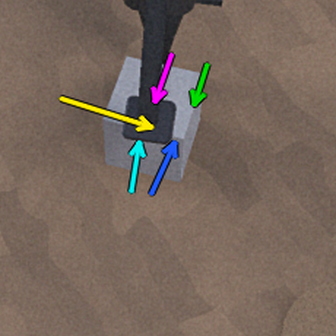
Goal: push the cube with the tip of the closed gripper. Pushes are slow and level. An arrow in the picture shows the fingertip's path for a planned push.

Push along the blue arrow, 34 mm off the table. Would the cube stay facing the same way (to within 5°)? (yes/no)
no
